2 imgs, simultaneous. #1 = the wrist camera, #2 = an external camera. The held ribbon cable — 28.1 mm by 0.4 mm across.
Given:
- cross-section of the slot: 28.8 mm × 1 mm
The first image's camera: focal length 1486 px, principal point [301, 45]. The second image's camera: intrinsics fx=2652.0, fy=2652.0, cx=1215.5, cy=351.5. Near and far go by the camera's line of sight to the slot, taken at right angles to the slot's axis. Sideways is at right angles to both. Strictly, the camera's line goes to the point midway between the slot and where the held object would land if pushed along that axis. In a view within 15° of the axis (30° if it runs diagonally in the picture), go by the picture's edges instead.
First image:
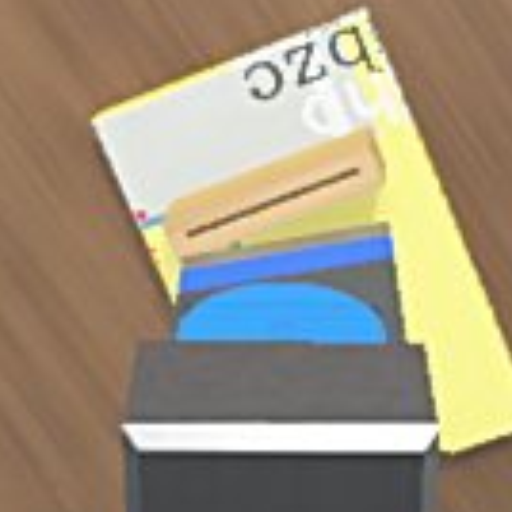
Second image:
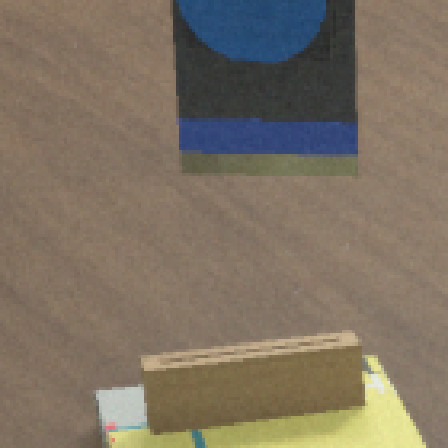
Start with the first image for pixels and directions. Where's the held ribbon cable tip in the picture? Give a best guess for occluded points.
[285, 240]

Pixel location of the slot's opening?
[271, 204]

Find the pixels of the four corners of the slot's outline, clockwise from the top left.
[186, 233], [355, 168], [358, 174], [188, 239]

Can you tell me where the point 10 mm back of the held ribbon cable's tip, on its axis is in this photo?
[285, 275]

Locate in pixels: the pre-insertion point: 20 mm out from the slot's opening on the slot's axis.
[258, 247]

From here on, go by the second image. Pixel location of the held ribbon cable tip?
[271, 175]

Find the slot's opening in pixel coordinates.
[251, 350]

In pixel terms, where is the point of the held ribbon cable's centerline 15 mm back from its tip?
[267, 93]

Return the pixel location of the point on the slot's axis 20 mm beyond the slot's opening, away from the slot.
[240, 239]

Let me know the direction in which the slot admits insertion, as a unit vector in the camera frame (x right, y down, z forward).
[-0.04, 0.93, 0.36]

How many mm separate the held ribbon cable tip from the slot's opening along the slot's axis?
30 mm

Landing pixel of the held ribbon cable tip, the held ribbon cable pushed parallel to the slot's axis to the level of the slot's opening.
[286, 341]

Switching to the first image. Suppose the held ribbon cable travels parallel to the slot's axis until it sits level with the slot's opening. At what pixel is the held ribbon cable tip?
[302, 176]

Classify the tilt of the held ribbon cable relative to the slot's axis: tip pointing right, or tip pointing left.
Left

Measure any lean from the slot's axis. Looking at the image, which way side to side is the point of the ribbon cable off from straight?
Left

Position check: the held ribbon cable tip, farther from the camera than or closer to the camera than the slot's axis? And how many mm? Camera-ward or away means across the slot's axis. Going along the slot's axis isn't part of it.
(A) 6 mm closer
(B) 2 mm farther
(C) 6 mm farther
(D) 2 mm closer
A

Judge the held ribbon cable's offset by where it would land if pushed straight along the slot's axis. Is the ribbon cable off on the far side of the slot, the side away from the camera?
No

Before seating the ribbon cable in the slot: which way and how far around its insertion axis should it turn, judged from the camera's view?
counterclockwise 12°

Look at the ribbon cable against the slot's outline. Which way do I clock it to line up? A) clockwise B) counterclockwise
B

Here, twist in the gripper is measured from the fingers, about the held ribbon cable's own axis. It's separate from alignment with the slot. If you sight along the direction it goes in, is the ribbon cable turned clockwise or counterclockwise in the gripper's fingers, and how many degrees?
Counterclockwise, 11 degrees

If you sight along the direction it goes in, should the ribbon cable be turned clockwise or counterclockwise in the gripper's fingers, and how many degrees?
Clockwise, 11 degrees

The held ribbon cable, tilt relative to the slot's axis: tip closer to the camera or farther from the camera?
Closer

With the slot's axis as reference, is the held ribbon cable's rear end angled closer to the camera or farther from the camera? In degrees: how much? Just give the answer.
Farther, 6°
